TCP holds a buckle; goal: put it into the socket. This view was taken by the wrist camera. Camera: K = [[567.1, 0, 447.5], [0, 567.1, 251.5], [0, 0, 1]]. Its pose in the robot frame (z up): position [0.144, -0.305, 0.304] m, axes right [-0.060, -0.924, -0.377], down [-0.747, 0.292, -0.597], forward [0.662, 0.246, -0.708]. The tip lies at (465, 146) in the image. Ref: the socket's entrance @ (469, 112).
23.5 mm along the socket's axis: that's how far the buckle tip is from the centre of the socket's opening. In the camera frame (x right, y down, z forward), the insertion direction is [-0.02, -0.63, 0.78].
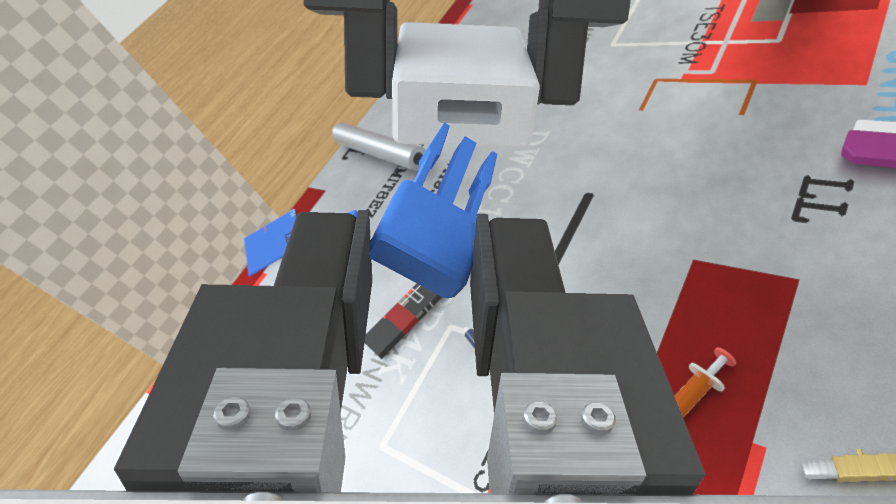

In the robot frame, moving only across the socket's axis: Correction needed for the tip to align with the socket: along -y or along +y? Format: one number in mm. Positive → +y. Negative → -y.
-2
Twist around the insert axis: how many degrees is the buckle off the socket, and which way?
25°, clockwise
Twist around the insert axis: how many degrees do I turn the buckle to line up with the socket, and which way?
25°, counterclockwise
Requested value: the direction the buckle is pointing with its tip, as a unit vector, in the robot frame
[0.95, -0.29, -0.14]
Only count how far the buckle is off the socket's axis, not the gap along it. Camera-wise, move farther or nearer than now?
Farther
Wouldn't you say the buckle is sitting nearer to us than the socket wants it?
Yes
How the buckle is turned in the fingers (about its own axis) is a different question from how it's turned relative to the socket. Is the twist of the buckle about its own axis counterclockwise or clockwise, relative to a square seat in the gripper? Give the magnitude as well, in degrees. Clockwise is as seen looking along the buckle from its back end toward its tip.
23° clockwise
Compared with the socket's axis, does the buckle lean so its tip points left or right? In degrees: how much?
17° right
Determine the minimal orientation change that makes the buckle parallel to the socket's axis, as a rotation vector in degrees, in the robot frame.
[3, 1, 18]
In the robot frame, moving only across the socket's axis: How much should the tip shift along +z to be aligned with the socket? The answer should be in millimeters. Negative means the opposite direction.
-2
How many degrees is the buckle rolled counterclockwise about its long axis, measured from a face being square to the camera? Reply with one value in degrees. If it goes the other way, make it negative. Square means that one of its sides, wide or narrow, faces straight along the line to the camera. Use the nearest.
-10
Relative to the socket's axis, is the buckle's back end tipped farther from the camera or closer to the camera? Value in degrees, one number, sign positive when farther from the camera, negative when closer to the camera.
7
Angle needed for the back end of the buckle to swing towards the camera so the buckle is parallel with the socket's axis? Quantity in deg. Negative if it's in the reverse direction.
7
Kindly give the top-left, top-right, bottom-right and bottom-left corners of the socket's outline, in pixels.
(438, 99), (502, 101), (500, 125), (437, 122)
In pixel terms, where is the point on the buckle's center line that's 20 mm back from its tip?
(445, 195)
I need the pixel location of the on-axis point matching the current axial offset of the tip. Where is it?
(473, 150)
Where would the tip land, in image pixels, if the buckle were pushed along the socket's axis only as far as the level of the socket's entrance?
(462, 108)
